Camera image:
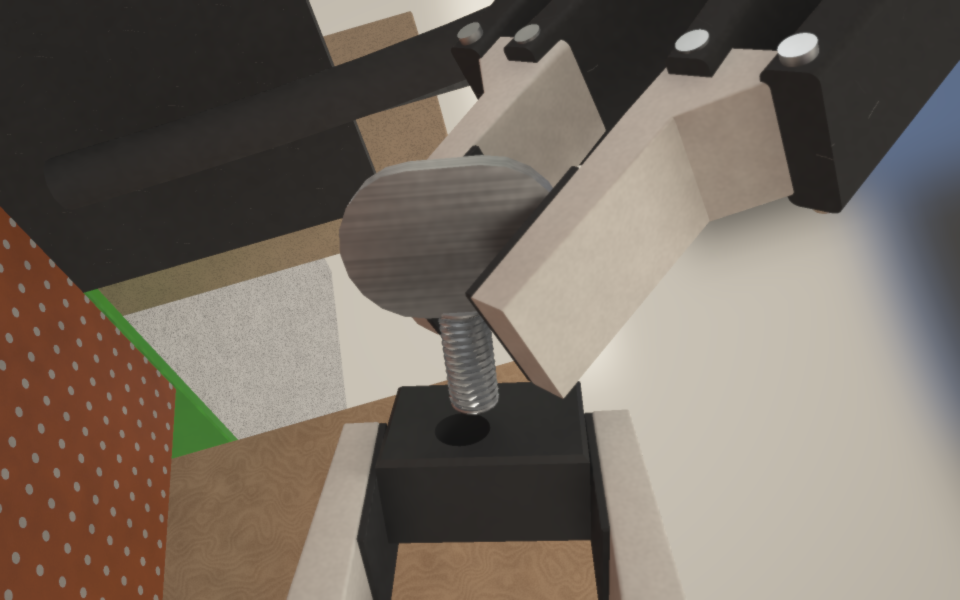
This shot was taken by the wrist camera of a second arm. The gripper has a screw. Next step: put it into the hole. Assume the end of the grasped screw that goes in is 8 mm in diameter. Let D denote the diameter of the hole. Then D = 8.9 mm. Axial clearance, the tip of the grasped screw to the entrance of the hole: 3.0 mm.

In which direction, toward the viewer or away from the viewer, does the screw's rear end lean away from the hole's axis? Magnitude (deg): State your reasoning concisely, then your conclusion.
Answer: If it were straight, the screw would be seen about 56° from end-on
It's seen about 55° from end-on
Its rear end leans 56 - 55 = 1° toward the viewer, so its tip points away from the viewer
Final answer: 1° toward
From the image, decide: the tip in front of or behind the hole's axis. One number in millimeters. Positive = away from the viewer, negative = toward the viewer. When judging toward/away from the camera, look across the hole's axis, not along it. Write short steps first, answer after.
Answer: Tip at (474, 401), hole at (462, 429)
Gap along the axis ≈ 3.0 mm
Pushed straight in, it lands at (476, 416)
Its miss has a component of 11.1 px away from the viewer
Scale that way ≈ 3.62 px/mm
Offset = 11.1 / 3.62 = 3.1 mm
Final answer: 3.1
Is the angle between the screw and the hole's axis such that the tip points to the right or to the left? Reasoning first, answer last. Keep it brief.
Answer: Tip at (474, 401)
30 mm back along its center line: (452, 228)
If it were straight, that would be at (457, 225)
The difference has a component of 5.6 px to the left
At about 7.0 px/mm, that's 5.6 / 7.0 = 0.8 mm
Its rear end leans asin(0.8 / 30) = 2° that way, so its tip points to the right
Final answer: Right
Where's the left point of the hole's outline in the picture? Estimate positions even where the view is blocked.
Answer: (434, 432)
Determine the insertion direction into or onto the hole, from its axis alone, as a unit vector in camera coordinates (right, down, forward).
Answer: [0.08, 0.90, 0.44]
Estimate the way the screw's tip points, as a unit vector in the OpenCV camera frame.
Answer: [0.10, 0.88, 0.46]
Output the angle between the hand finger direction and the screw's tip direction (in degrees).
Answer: 62
